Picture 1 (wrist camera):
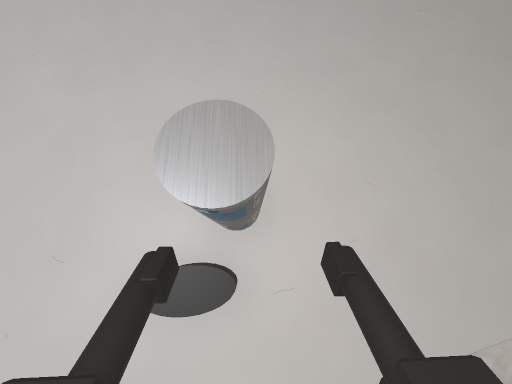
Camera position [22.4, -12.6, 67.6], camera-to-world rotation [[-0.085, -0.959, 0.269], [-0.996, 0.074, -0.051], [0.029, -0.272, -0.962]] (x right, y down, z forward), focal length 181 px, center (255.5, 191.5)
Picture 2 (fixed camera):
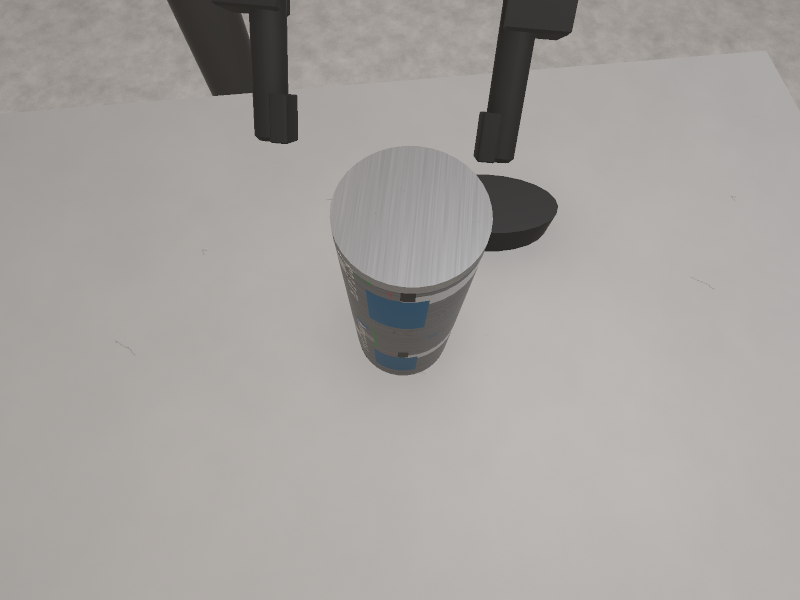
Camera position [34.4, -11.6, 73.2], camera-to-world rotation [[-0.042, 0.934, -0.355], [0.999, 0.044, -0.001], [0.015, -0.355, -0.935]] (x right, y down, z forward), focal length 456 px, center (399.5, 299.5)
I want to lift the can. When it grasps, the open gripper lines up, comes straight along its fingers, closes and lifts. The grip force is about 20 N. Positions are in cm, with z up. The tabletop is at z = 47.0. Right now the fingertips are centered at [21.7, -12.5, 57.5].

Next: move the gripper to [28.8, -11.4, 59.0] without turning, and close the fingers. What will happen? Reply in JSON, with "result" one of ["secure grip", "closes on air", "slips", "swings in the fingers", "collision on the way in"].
{"result": "secure grip"}

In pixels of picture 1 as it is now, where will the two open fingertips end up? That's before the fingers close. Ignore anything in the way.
[149, 124] and [290, 123]

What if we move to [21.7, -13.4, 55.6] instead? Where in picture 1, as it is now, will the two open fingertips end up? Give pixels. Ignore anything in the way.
[203, 254] and [324, 250]

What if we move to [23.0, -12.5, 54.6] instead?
[193, 235] and [303, 232]
